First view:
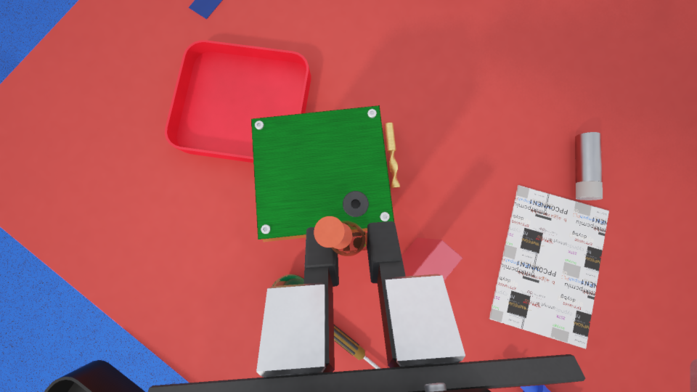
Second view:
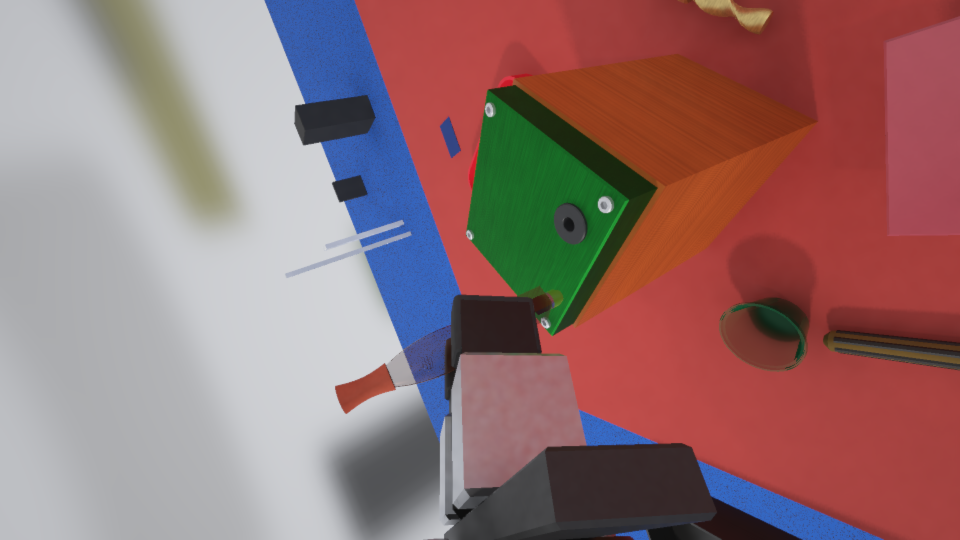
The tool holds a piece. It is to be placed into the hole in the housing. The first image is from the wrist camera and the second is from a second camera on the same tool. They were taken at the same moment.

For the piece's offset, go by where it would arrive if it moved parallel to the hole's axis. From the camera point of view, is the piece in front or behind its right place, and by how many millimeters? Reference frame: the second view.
In front, 10 mm

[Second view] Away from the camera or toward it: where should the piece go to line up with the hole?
Away from it

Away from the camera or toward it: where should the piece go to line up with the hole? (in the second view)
Away from it

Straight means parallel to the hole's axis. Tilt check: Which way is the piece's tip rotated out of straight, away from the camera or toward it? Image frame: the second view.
The tip is rotated 10° toward the camera.

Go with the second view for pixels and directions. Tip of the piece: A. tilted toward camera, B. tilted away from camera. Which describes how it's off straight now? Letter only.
A

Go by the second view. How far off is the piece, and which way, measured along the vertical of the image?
20 mm toward the bottom

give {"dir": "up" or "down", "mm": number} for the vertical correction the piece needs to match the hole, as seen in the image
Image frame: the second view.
{"dir": "up", "mm": 20}
